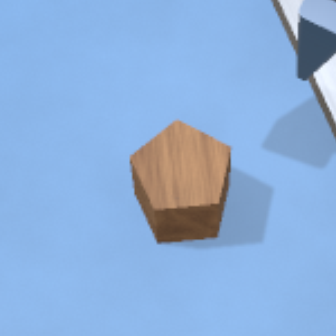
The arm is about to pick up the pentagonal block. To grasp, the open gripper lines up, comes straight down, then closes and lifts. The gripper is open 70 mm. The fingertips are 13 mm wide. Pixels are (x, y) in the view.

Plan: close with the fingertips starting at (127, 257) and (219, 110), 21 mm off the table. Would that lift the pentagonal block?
Yes
